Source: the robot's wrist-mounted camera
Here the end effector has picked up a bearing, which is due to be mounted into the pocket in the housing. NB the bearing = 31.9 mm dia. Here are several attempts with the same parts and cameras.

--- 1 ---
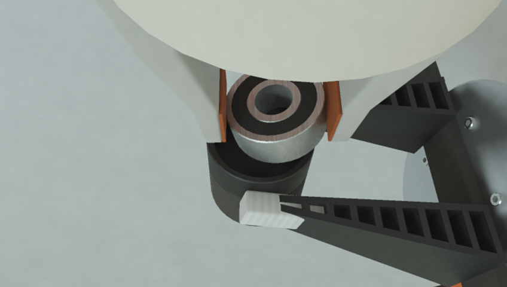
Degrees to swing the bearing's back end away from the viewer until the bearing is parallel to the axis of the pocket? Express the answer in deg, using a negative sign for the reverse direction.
2.0
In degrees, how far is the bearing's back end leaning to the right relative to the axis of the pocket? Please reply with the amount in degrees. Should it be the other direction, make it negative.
-13.8
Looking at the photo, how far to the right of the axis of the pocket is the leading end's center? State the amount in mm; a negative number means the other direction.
5.7
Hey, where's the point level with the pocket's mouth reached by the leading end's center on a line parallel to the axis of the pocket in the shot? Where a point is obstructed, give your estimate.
(277, 132)

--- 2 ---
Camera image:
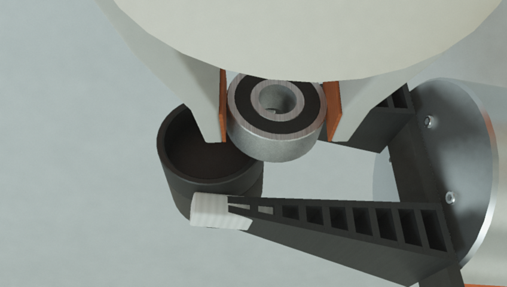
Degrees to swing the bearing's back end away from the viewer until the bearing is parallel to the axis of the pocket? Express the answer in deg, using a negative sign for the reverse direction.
-0.1
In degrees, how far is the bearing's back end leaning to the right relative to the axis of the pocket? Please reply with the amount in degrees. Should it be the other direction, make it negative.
5.0
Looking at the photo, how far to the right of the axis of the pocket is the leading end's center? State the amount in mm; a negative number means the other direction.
21.3
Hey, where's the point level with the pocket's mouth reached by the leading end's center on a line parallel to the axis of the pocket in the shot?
(271, 134)

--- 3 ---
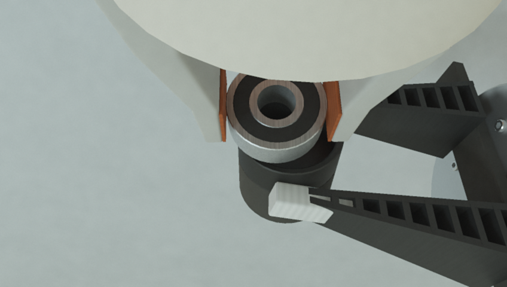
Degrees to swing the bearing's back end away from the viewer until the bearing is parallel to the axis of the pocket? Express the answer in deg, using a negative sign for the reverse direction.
15.4
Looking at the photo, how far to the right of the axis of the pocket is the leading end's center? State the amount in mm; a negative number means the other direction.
-5.8
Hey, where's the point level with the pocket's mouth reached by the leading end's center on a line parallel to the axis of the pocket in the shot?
(274, 132)

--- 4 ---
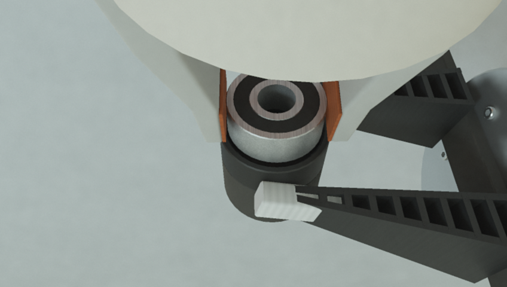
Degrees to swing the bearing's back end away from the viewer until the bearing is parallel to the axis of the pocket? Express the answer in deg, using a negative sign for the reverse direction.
0.0
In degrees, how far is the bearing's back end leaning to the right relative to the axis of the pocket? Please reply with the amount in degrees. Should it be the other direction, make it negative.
0.0
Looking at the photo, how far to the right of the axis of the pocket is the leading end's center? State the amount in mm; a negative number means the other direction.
-0.1
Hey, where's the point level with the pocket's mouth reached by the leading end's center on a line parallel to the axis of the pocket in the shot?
(274, 125)

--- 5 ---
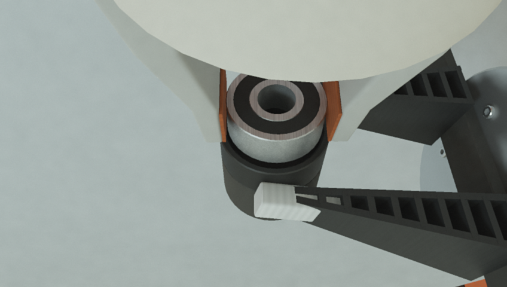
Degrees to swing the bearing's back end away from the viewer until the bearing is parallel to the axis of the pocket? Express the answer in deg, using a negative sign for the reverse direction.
0.0
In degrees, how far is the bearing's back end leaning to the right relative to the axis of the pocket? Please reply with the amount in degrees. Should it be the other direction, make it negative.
0.0
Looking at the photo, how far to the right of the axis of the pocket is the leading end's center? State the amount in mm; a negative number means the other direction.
0.0
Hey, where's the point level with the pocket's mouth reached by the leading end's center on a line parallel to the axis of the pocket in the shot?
(274, 125)

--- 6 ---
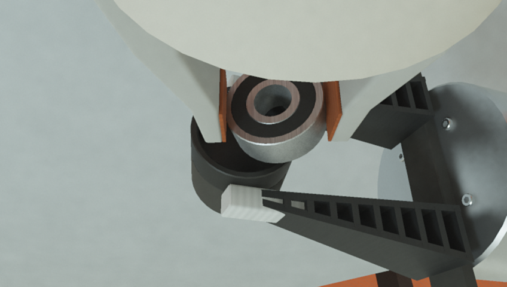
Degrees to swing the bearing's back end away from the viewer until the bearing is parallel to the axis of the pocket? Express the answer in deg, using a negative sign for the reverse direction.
4.9
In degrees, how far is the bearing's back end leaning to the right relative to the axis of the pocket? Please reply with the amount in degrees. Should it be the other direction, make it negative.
-20.3
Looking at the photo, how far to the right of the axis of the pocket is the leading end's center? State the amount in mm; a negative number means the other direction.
10.7
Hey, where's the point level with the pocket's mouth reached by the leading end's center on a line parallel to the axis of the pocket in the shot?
(277, 130)

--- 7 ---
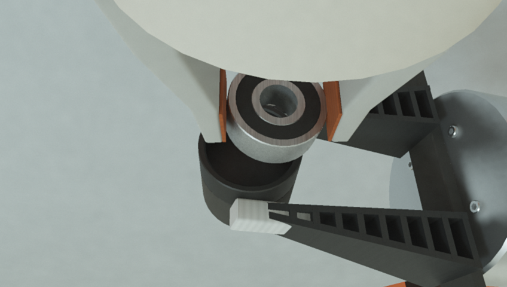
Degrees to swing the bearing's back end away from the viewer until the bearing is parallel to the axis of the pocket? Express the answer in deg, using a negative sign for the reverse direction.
4.4
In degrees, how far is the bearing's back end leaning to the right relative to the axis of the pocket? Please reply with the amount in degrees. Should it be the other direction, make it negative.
6.5
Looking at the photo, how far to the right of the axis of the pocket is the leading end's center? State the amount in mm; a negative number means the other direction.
6.0
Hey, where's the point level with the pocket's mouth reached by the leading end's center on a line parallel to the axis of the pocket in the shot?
(268, 140)

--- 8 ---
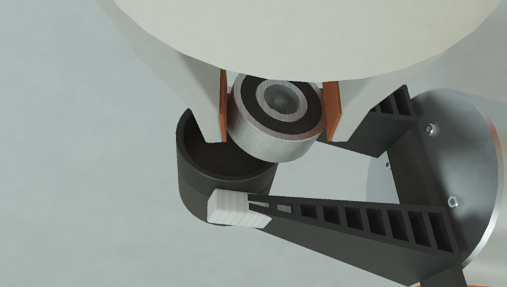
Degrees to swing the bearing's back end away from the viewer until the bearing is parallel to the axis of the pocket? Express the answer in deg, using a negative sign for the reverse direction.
-2.3
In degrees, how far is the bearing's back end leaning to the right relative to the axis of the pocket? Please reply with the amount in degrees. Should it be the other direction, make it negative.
9.9
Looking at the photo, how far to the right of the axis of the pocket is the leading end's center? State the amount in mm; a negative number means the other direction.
12.4
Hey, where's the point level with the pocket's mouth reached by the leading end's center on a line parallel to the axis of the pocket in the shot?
(266, 136)
